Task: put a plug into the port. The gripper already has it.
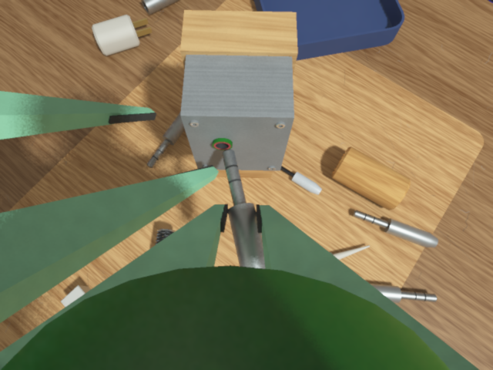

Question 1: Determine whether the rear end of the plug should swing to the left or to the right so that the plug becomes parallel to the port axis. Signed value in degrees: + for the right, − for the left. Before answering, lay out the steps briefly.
Leading end at (227, 151)
50 mm back along its center line: (250, 249)
If it were straight, that would be at (224, 251)
The difference has a component of 26.3 px to the right
At about 2.21 px/mm, that's 26.3 / 2.21 = 11.9 mm
Its rear end leans asin(11.9 / 50) = 14° that way, so its leading end points to the left
Answer: -14
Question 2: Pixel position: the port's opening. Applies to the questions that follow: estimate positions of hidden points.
(222, 145)
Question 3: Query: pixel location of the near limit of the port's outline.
(222, 142)
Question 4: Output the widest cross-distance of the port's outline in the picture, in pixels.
13
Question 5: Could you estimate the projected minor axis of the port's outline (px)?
6
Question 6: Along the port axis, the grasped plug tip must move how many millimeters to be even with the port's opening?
3.8 mm
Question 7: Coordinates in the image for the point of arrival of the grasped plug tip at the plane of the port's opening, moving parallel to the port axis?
(228, 144)
